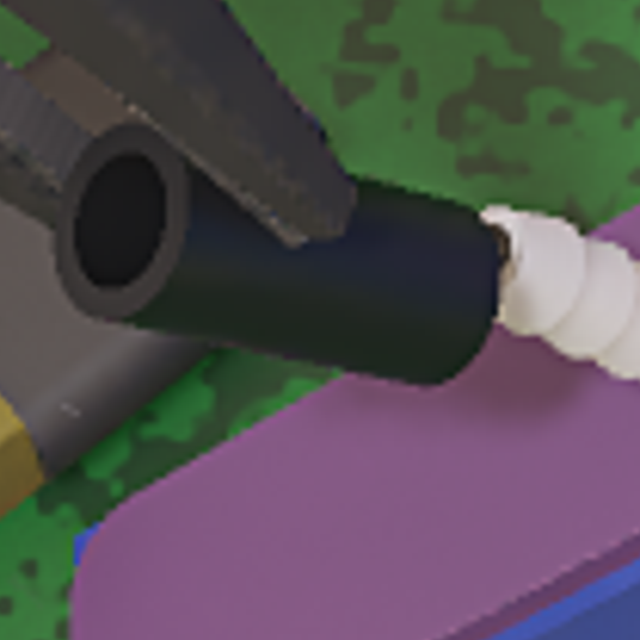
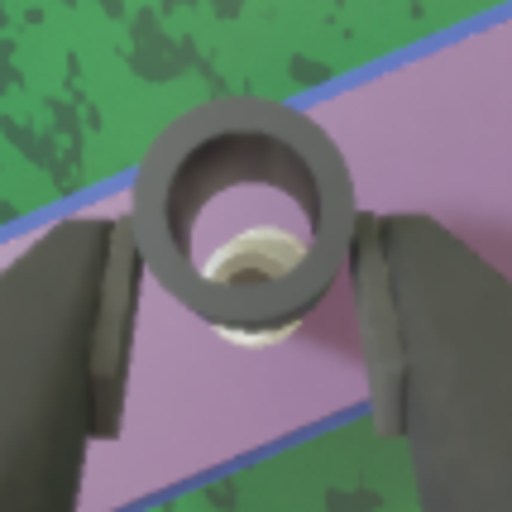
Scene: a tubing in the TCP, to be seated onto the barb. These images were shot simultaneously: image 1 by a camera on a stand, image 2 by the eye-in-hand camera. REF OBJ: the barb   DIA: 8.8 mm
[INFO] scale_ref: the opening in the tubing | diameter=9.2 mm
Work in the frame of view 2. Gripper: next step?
Swing the tubing's rear end 3° to the left and 7° toward the bottom of the picture, pivoting on its leading end. Shift the tubing 4.2 mm toward the bottom of the picture. Then push it straight on.
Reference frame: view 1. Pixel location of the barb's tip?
[488, 253]
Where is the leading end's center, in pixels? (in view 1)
[437, 294]
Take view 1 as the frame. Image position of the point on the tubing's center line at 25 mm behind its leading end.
[174, 233]
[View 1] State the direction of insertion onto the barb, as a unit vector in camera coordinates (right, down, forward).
[0.58, 0.32, 0.75]
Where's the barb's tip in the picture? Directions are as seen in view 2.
[250, 296]
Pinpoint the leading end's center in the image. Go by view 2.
[251, 244]
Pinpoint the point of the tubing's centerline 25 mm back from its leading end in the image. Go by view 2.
[244, 214]
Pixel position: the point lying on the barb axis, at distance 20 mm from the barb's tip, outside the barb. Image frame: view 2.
[231, 319]
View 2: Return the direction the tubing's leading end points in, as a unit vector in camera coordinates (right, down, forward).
[0.01, 0.18, 0.98]
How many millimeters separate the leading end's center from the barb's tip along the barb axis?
4.1 mm
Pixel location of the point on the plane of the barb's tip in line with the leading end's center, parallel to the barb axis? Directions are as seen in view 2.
[255, 241]
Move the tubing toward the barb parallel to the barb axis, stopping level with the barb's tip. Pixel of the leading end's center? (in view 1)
[475, 310]
